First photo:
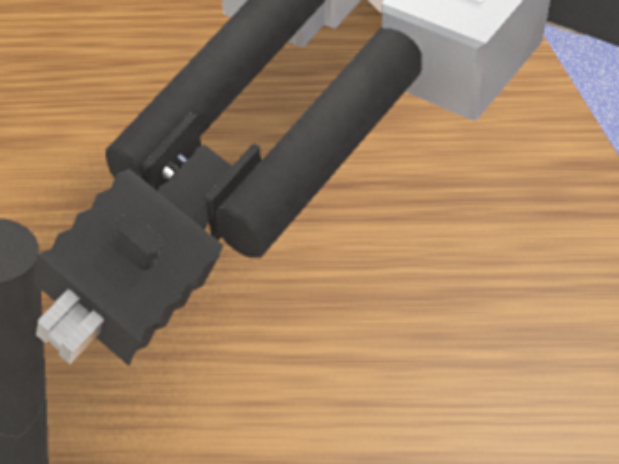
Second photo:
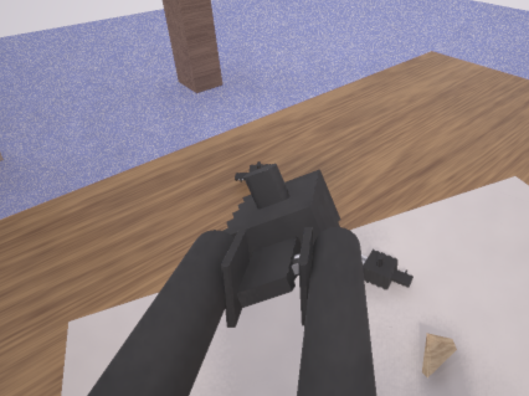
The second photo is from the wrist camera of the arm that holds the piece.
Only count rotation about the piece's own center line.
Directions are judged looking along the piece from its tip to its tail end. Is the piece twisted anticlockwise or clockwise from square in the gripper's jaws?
Clockwise

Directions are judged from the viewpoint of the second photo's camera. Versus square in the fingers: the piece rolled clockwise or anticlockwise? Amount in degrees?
Anticlockwise, 19.7°
